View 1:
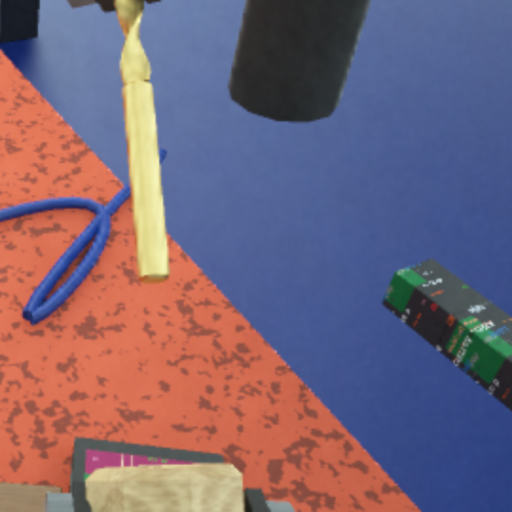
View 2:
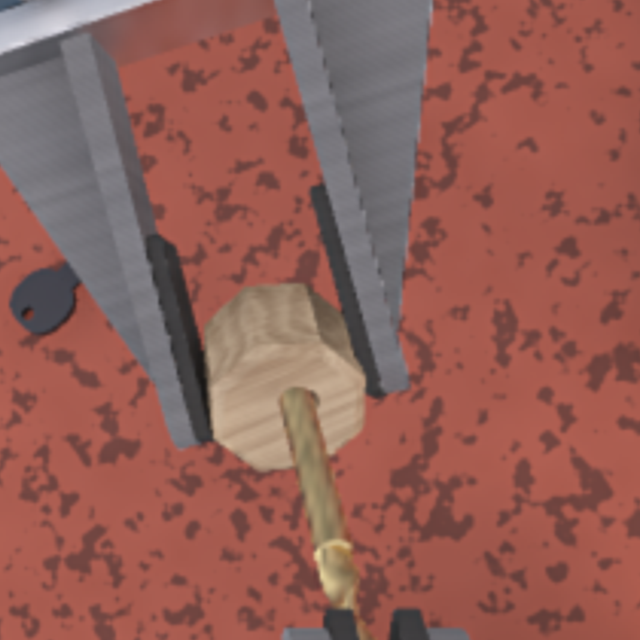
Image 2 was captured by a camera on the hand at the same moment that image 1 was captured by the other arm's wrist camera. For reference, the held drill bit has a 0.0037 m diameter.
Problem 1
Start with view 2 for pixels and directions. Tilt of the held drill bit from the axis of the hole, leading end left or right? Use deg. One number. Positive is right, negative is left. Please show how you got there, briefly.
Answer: Leading end at (295, 398)
20 mm back along its center line: (326, 522)
If it were straight, that would be at (321, 515)
The difference has a component of 3.0 px right
At about 10.43 px/mm, that's 3.0 / 10.43 = 0.3 mm
Its tail end leans asin(0.3 / 20) = 1° that way, so its leading end points left
Final answer: -1

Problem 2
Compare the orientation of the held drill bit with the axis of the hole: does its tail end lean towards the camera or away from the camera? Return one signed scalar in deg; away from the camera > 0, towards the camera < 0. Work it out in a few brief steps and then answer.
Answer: Leading end at (295, 398)
20 mm back along its center line: (326, 522)
If it were straight, that would be at (321, 515)
The difference has a component of 9.0 px away from the camera
At about 8.05 px/mm, that's 9.0 / 8.05 = 1.1 mm
Its tail end leans asin(1.1 / 20) = 3° that way, so its leading end points towards the camera
Final answer: 3

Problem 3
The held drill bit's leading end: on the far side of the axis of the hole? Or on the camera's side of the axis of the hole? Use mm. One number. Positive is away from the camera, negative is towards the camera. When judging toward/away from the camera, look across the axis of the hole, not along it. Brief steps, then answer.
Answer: View 2: leading end at (295, 398), hole at (304, 402)
View 1: leading end at (154, 280), hole at (147, 467)
Let g be the gap along the axis, d the offset away from view 2's camera, and s the offset to the right in view 2
s ≈ -1.0 mm
In view 2 it looks -0.6 mm out along the axis: 0.58 g + 0.82 d = -0.6
In view 1 it looks 21.4 mm out along the axis: 1.0 g + 0.03 d = 21.4
Solving: g = 21.9 mm, d = -16.2 mm
Final answer: -16.2

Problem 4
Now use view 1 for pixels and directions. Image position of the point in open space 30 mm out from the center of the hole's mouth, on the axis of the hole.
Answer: (133, 244)

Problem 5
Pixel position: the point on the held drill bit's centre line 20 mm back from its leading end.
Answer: (140, 122)

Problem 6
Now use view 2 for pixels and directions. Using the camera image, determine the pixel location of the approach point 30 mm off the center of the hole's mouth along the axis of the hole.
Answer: (341, 556)

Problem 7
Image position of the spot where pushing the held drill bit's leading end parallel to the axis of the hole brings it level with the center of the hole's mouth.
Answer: (272, 298)

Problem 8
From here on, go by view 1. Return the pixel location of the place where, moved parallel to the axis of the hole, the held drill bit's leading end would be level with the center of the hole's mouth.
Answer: (167, 470)

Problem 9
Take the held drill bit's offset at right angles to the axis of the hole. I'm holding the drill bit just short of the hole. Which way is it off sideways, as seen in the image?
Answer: Right.

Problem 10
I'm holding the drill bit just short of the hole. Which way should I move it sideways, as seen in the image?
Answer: Left.
